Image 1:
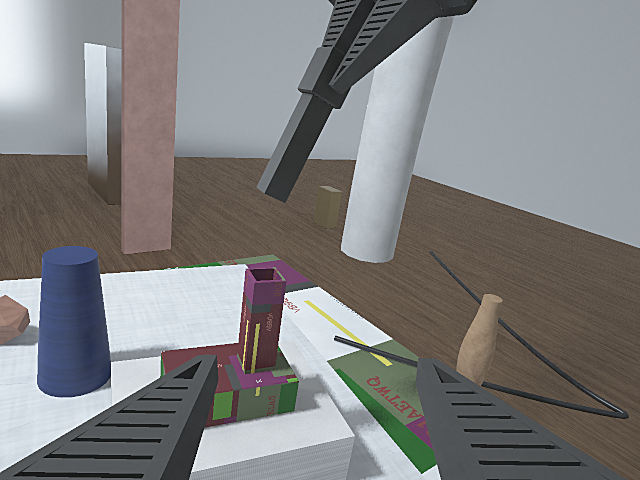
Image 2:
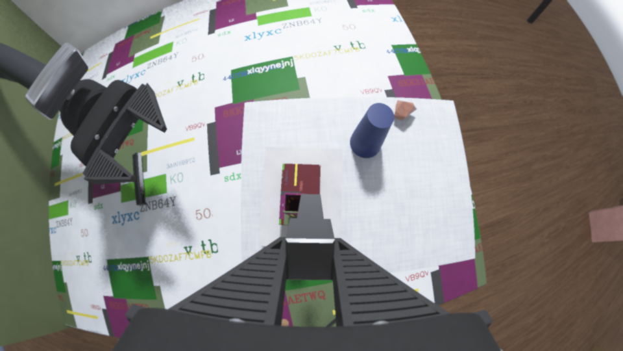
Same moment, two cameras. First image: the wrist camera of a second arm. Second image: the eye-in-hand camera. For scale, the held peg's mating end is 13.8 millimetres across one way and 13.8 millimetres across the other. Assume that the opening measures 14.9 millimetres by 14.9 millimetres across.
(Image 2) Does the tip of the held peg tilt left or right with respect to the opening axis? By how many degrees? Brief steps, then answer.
Tip at (310, 203)
50 mm back along its center line: (310, 230)
If it were straight, that would be at (308, 194)
The difference has a component of 1.6 px right
At about 1.92 px/mm, that's 1.6 / 1.92 = 0.8 mm
Its tail end leans asin(0.8 / 50) = 1° that way, so its tip points left
Answer: left, 1°
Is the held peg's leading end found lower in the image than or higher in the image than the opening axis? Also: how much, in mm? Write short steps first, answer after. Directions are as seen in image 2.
Tip at (310, 203), opening at (293, 203)
Gap along the axis ≈ 40.8 mm
Pushed straight in, it lands at (311, 208)
Its miss has a component of 4.9 px down in the image
Scale that way ≈ 1.13 px/mm
Offset = 4.9 / 1.13 = 4.3 mm
Answer: lower, 4.3 mm
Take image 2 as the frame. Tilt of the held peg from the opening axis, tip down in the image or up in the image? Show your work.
Tip at (310, 203)
50 mm back along its center line: (310, 230)
If it were straight, that would be at (308, 194)
The difference has a component of 35.5 px down in the image
At about 1.91 px/mm, that's 35.5 / 1.91 = 18.6 mm
Its tail end leans asin(18.6 / 50) = 22° that way, so its tip points up in the image
Answer: up
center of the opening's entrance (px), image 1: (265, 274)
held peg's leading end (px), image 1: (270, 195)
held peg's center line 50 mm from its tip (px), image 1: (311, 113)
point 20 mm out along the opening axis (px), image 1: (269, 240)
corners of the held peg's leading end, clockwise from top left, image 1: (256, 187), (276, 196), (285, 203), (264, 193)
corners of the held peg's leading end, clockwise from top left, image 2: (301, 194), (320, 194), (320, 212), (301, 212)
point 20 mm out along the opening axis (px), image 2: (291, 200)
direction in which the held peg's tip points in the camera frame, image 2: [0.00, -0.17, 0.99]
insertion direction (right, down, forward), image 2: [0.02, 0.21, 0.98]
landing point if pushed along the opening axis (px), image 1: (263, 262)
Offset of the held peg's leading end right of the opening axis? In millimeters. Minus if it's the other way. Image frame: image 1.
-2.1
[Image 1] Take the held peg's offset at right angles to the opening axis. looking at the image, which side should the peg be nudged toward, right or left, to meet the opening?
right
